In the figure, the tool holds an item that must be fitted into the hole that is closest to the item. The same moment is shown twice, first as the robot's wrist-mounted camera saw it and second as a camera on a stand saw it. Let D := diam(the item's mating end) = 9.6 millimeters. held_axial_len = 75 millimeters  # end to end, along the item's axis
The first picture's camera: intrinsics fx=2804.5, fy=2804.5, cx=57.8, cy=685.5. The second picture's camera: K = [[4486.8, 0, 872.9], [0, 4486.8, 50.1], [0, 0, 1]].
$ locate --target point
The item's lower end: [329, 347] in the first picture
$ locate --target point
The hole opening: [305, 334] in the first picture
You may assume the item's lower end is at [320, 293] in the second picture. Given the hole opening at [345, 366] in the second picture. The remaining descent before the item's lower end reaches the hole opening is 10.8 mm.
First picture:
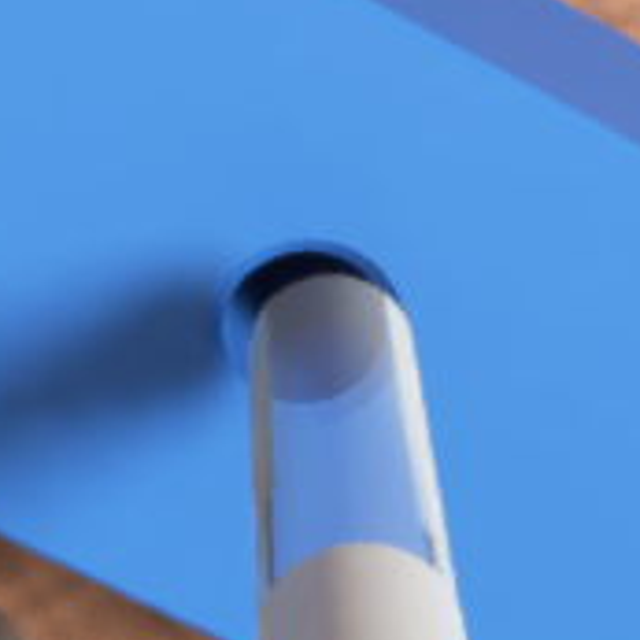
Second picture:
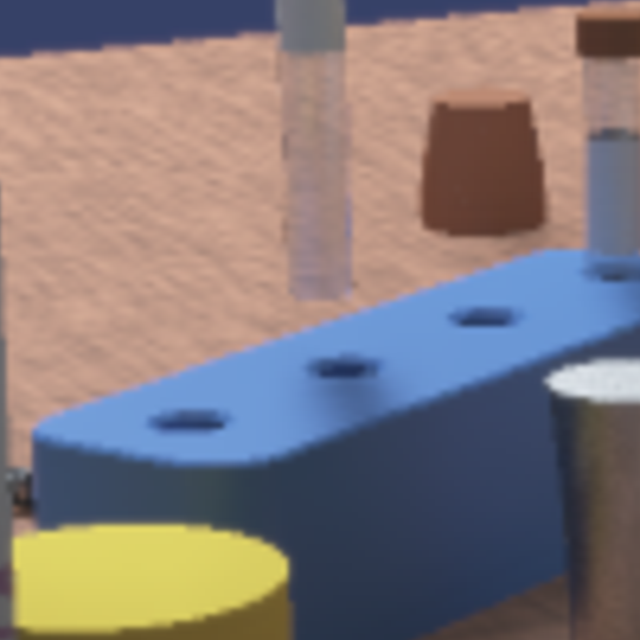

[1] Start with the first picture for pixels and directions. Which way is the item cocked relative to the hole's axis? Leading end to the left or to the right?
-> Right

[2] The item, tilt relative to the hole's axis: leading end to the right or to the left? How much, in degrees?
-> Right, 2°

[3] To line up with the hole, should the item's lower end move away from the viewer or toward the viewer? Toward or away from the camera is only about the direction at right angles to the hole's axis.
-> Away

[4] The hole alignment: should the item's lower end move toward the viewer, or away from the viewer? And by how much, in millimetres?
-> Away, 3.2 mm

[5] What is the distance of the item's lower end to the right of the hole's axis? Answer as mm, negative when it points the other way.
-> 1.3

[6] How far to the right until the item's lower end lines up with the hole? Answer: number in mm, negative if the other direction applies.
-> -1.3
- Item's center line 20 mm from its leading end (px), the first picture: [343, 488]
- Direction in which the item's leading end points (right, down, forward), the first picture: [0.05, -0.47, 0.88]
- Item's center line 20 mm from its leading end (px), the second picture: [315, 160]
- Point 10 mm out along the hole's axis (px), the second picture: [343, 300]
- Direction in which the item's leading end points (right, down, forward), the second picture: [0.01, 0.98, 0.21]
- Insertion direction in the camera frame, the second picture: [0.00, 0.98, 0.18]
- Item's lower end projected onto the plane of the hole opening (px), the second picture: [322, 365]
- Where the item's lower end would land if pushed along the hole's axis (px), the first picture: [316, 282]

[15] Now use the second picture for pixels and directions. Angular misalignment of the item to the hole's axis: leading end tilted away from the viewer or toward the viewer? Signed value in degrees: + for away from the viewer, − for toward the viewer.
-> 2
